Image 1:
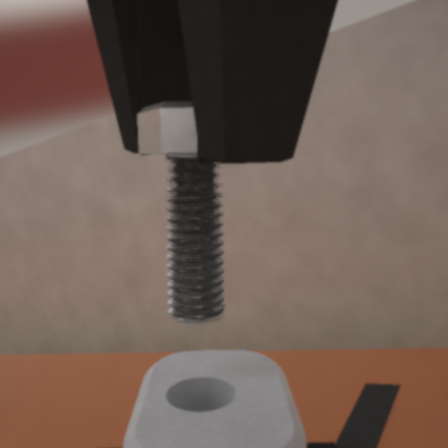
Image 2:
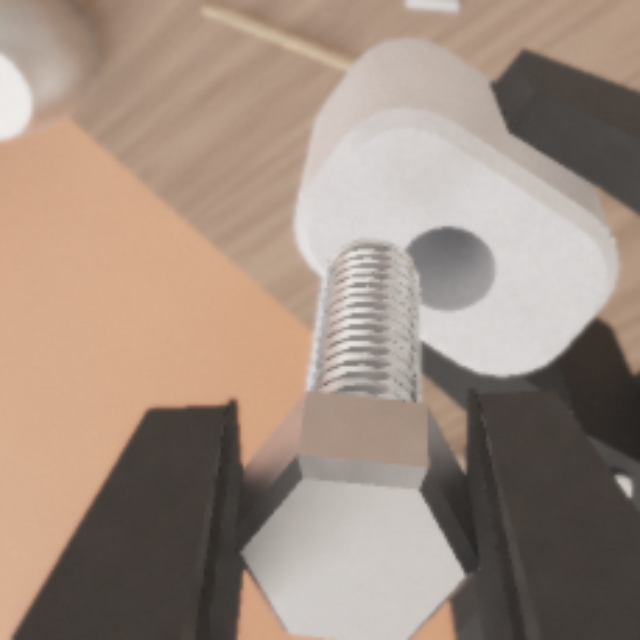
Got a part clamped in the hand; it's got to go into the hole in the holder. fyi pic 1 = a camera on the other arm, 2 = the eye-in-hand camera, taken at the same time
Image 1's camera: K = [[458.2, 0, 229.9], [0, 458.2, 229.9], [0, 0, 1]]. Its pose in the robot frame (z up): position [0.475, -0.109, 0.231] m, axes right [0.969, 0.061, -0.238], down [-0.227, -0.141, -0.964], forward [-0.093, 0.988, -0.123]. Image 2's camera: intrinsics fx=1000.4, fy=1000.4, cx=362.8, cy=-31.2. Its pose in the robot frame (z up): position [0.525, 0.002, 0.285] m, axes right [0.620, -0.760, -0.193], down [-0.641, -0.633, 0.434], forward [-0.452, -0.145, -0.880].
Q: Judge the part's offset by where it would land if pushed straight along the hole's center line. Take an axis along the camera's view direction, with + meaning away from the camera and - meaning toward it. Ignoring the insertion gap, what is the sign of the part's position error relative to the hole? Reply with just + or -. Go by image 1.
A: +
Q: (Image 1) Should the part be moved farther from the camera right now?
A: No
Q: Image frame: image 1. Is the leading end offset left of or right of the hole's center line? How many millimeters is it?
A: left, 0.5 mm
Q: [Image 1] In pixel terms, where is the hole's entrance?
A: (201, 393)
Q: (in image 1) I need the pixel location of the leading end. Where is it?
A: (196, 315)
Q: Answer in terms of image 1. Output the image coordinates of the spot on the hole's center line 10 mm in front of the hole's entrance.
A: (200, 331)
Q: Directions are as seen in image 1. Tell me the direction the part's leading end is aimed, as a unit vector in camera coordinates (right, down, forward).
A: [0.01, 0.99, 0.14]
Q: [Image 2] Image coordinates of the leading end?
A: (371, 278)
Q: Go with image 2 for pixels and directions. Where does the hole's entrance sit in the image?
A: (447, 269)
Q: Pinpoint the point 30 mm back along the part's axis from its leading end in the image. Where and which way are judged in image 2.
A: (356, 508)
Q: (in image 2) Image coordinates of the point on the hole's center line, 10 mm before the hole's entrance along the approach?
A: (451, 323)
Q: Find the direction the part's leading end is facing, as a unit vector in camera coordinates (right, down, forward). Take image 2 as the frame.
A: [0.05, -0.27, 0.96]
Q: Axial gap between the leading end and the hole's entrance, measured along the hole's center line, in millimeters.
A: 9.3 mm
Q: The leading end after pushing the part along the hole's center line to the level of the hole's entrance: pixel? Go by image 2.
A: (374, 230)
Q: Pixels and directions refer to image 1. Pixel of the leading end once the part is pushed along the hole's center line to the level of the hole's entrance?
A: (197, 366)
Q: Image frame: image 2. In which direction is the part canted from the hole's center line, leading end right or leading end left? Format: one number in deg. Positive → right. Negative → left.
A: 0.0
